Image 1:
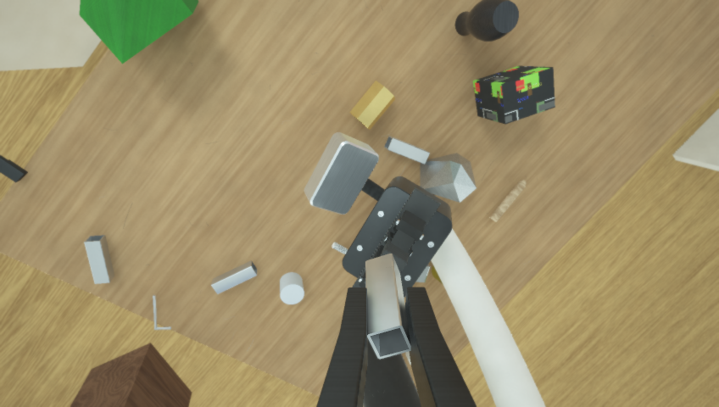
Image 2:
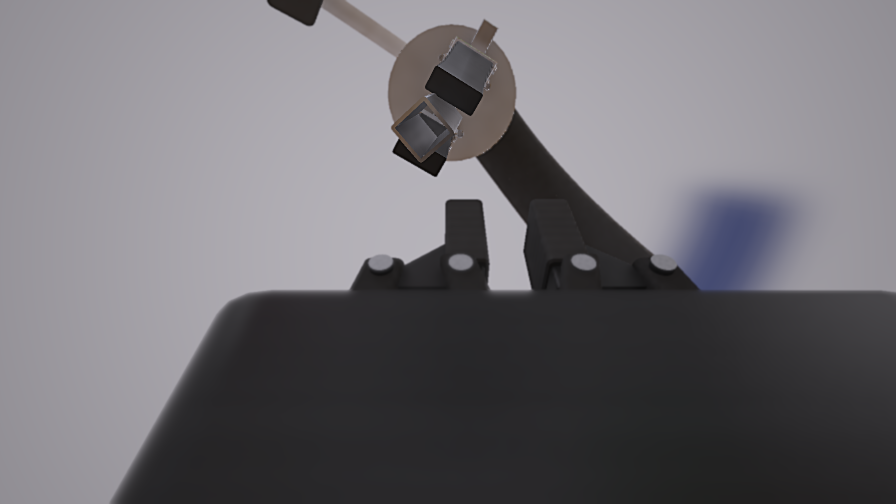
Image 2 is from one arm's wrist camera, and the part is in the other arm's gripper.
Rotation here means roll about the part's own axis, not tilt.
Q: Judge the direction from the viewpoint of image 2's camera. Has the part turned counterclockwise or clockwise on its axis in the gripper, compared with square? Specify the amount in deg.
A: clockwise, 20°
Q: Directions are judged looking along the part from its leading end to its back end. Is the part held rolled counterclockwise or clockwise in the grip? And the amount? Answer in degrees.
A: clockwise, 20°
